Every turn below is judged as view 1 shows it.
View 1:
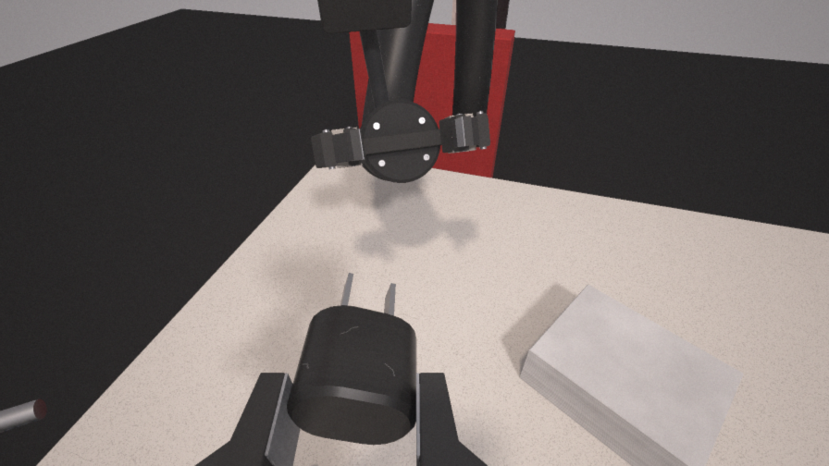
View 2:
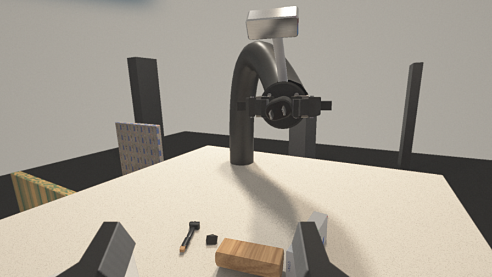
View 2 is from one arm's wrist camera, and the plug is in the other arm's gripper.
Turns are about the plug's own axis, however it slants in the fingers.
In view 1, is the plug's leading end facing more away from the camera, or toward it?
away

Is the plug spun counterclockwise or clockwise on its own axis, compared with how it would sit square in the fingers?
clockwise
